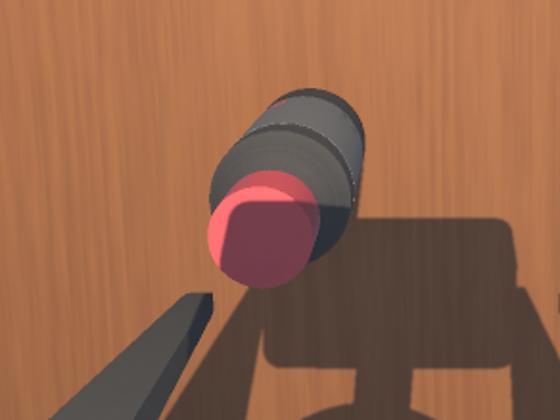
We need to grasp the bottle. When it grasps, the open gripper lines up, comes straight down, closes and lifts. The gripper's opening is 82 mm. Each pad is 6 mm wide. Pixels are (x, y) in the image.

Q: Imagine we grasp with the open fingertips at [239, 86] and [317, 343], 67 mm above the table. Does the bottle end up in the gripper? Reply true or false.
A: true
